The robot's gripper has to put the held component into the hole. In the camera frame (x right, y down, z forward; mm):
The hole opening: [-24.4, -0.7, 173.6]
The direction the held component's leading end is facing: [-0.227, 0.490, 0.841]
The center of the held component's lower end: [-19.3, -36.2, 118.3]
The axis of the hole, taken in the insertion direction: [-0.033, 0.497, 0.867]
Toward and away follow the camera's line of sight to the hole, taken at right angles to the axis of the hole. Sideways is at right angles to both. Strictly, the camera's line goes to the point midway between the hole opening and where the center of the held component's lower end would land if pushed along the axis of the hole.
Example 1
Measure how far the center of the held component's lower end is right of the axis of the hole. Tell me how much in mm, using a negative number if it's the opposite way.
4
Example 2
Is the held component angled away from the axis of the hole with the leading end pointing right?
no
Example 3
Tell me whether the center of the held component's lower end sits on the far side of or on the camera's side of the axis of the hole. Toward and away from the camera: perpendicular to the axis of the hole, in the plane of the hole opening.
far side
